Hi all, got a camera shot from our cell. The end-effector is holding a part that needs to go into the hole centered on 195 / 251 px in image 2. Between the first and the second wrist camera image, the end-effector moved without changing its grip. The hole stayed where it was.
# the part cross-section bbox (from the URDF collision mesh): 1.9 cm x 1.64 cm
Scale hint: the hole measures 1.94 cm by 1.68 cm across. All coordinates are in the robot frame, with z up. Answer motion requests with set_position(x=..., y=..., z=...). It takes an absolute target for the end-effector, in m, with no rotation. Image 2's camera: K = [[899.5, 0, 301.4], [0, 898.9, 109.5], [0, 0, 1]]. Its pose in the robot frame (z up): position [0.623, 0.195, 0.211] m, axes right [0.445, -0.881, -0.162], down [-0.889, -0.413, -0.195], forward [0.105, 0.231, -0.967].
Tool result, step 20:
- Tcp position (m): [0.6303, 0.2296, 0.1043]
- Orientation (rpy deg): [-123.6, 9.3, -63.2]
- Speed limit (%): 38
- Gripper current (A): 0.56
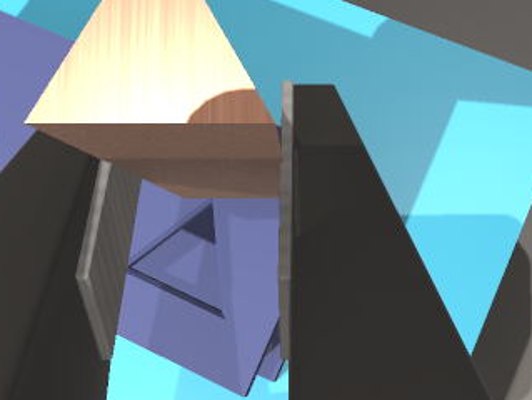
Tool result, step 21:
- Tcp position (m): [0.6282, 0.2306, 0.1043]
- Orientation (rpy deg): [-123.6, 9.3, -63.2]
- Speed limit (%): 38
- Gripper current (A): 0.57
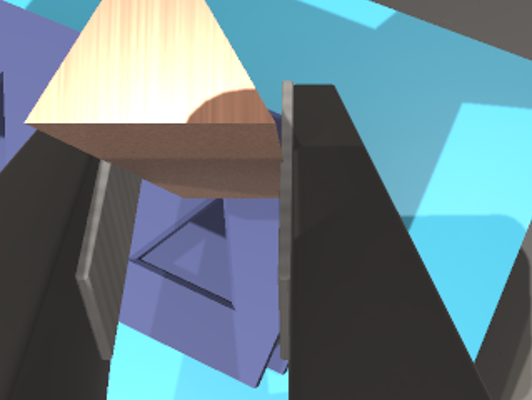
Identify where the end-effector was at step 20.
[0.6303, 0.2296, 0.1043]

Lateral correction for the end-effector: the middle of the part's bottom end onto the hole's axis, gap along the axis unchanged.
set_position(x=0.6116, y=0.2310, z=0.1043)
